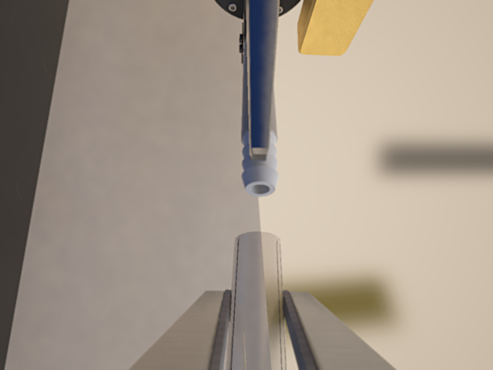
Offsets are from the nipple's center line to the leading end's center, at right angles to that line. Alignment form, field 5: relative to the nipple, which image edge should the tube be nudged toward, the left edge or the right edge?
Right edge
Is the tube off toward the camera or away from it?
away
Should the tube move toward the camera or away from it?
toward
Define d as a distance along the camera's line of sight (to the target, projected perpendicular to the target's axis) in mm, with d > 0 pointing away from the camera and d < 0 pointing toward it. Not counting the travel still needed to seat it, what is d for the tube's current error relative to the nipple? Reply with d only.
12
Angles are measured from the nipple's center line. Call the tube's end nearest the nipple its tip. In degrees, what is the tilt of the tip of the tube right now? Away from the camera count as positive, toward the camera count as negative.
+5°
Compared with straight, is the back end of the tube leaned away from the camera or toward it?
Toward the camera
